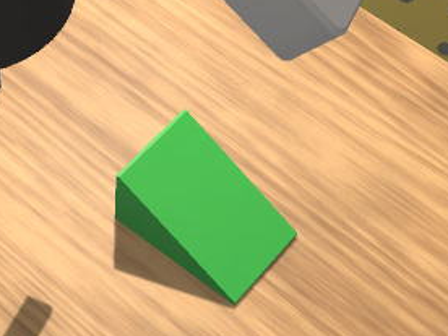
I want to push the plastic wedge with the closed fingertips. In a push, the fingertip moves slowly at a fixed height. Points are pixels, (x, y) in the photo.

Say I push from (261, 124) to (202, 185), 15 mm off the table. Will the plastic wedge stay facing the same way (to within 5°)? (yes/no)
yes
